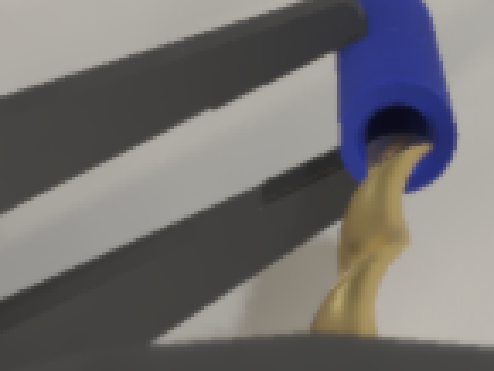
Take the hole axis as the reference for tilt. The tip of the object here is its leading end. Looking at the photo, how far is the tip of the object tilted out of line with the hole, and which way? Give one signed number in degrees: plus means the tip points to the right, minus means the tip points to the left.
12°

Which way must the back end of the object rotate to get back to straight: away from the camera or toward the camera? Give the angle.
Toward the camera, 10°
